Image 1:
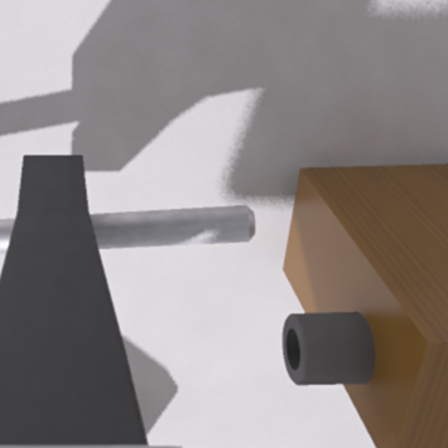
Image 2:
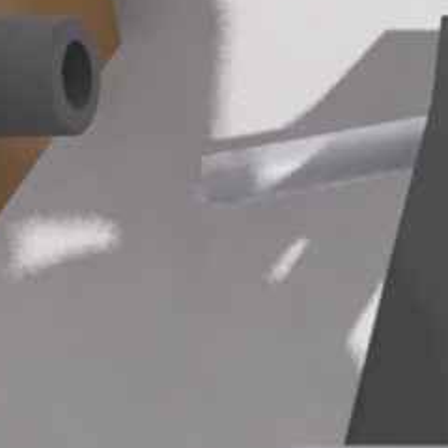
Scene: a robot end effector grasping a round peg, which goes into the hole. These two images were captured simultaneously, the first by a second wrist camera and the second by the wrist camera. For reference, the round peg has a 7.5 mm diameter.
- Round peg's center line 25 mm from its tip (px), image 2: (376, 151)
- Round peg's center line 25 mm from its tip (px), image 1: (127, 229)
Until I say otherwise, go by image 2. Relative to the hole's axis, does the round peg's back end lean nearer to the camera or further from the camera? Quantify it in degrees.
Further, 3 deg
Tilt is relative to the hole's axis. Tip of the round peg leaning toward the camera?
Yes
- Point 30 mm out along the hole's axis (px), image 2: (330, 68)
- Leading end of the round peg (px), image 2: (199, 183)
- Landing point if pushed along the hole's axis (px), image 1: (293, 222)
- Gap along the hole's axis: 7.7 mm
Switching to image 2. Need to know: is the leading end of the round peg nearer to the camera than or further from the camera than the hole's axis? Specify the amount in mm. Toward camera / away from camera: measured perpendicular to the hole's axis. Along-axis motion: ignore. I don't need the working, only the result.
Further, 21.4 mm
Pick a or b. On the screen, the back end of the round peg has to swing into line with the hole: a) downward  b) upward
a
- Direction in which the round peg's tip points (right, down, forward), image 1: [0.98, -0.06, -0.17]
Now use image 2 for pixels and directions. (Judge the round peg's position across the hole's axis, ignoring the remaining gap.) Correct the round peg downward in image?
No
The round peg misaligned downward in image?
Yes
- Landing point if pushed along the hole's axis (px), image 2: (144, 185)
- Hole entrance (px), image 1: (292, 349)
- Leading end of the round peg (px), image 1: (254, 223)
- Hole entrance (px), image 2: (77, 75)
